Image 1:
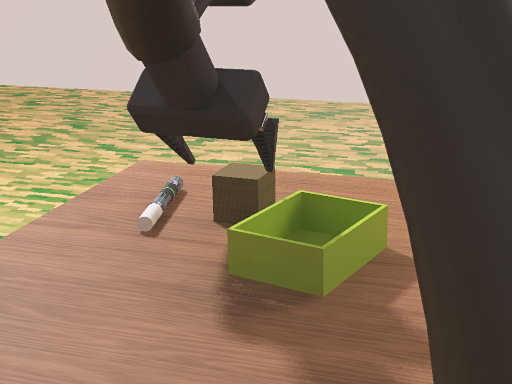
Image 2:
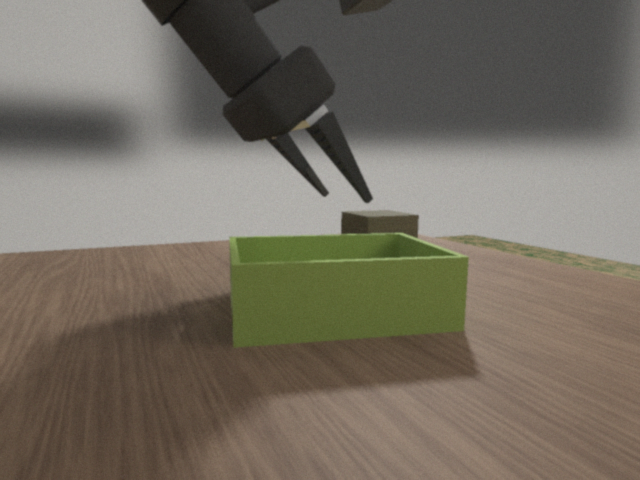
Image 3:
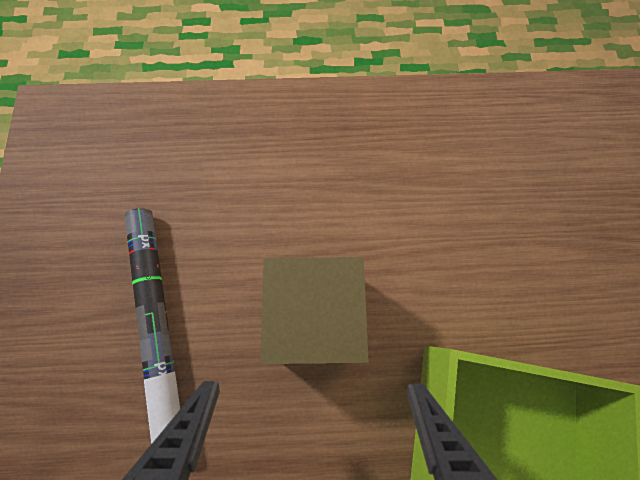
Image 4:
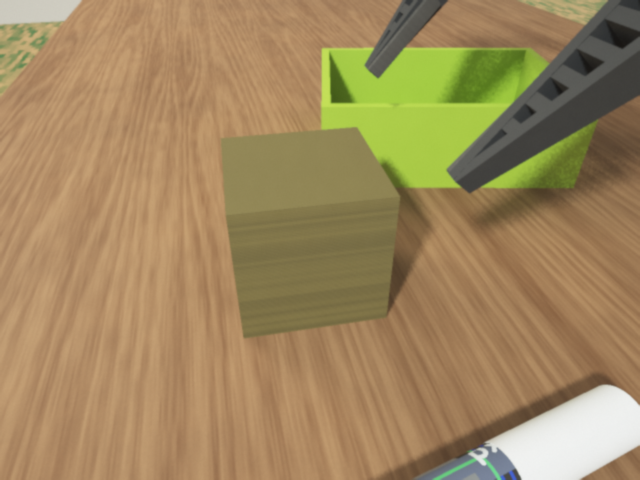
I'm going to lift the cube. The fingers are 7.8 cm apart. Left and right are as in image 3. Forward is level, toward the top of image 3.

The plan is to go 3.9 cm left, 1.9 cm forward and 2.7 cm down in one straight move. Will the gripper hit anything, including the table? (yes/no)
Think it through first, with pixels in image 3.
Path of the gripper's tip: (313, 387) to (237, 339)
Height above the table: 6.4 cm to 3.7 cm
After 2.7 cm, a finger hits the cube at (354, 362).
Answer: yes
